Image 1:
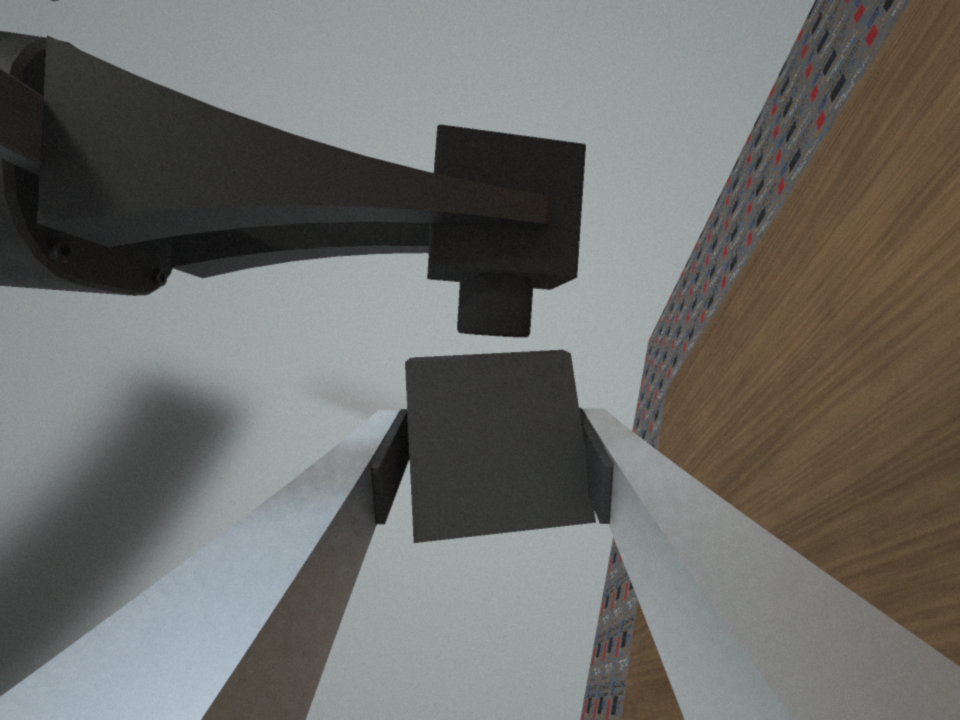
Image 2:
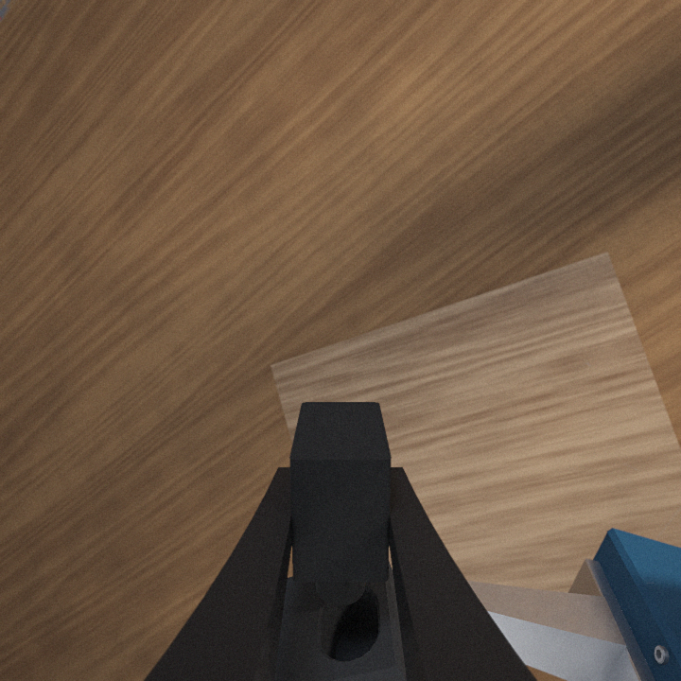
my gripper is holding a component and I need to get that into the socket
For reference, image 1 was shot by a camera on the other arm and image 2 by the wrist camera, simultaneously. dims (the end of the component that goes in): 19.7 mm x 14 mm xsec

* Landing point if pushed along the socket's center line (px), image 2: [348, 601]
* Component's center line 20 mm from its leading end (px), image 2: [340, 519]
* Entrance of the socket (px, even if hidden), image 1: [473, 366]

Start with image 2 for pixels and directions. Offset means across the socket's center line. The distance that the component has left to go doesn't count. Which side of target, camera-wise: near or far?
Far.

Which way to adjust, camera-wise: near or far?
Near.
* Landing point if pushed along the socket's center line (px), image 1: [496, 365]
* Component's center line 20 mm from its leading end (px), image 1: [498, 260]
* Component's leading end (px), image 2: [340, 580]
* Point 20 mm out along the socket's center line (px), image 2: [327, 567]

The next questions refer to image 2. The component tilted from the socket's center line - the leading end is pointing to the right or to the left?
Left

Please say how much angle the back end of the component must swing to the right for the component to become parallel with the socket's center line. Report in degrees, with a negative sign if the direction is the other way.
-18
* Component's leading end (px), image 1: [493, 334]

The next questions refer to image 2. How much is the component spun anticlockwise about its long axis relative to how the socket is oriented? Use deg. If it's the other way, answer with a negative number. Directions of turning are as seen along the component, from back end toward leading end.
0

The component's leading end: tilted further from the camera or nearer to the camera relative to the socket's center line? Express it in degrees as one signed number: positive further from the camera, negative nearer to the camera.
-2

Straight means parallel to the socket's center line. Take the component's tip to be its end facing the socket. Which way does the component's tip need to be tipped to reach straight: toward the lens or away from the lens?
Away from the lens, by 2°.
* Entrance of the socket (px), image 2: [348, 619]
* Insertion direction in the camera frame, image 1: [0.09, 0.96, -0.26]

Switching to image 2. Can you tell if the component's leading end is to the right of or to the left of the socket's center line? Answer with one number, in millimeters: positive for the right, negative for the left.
2

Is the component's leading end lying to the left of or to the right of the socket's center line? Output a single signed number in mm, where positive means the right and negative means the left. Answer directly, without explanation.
2
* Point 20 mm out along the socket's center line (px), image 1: [467, 295]

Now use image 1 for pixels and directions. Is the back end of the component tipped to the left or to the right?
right

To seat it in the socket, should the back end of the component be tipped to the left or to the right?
left
